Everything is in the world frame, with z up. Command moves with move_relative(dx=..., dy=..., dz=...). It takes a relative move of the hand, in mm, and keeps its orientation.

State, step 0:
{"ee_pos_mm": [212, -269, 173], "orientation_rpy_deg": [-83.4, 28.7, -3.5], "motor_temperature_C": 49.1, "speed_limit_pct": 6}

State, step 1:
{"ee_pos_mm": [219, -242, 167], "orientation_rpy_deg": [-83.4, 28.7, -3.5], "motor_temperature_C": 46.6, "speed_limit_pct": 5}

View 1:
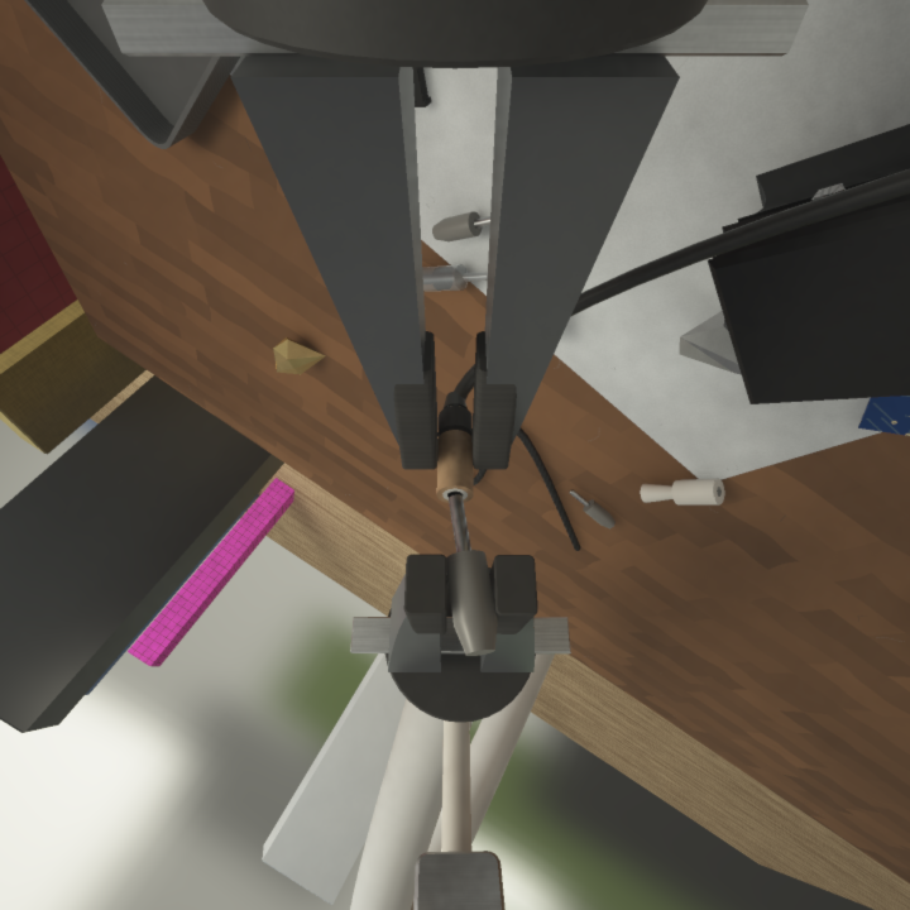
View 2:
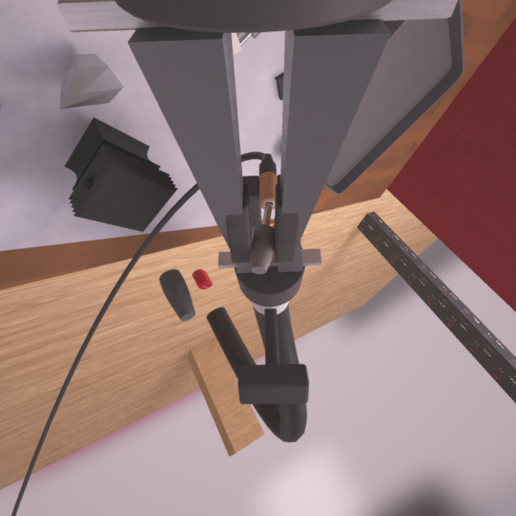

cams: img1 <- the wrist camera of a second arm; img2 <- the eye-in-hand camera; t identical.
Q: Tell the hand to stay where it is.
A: move_relative(dx=0, dy=0, dz=0)
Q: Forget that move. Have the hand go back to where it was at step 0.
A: move_relative(dx=-7, dy=-27, dz=6)
